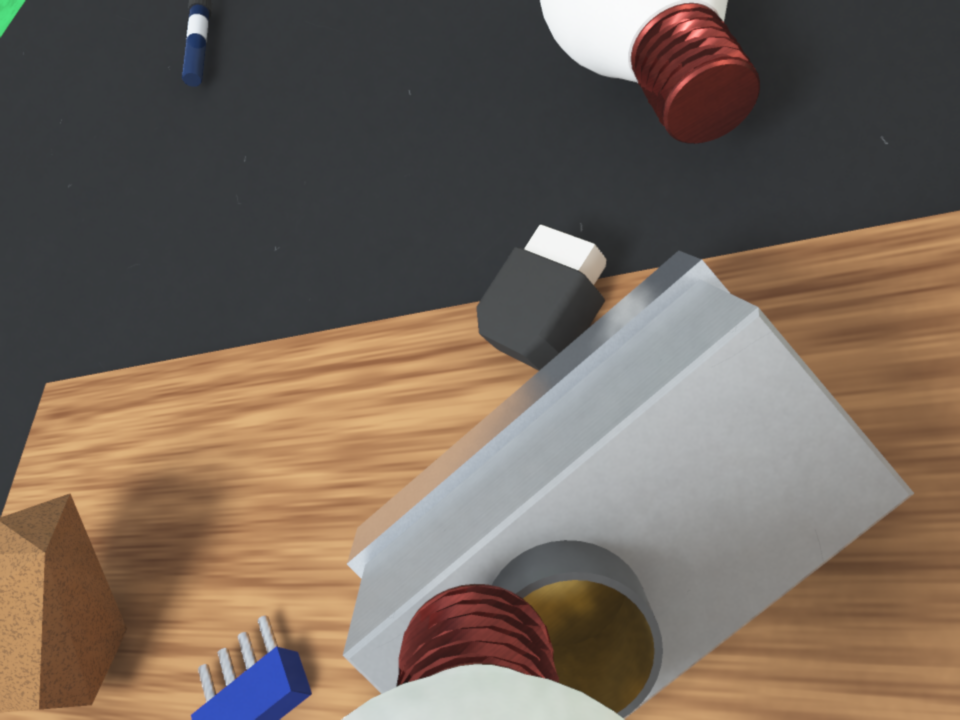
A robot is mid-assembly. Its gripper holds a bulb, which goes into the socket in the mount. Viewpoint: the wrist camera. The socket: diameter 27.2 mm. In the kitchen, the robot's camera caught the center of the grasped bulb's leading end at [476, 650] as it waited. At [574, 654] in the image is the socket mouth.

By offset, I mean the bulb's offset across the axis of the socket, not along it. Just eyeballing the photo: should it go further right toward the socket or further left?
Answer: It should go further right.
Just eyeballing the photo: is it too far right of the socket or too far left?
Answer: It's too far left.
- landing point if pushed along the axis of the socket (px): [476, 649]
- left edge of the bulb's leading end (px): [407, 658]
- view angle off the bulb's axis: 30 degrees
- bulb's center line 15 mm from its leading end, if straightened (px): [477, 702]
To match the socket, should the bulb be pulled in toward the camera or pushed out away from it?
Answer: Pushed out
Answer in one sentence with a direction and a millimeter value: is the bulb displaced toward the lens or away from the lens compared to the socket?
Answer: It is displaced 3.0 mm toward the lens.
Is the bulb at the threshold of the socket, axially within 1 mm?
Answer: yes
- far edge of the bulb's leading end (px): [484, 711]
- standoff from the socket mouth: 0.2 mm
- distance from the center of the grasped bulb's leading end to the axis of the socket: 16.6 mm
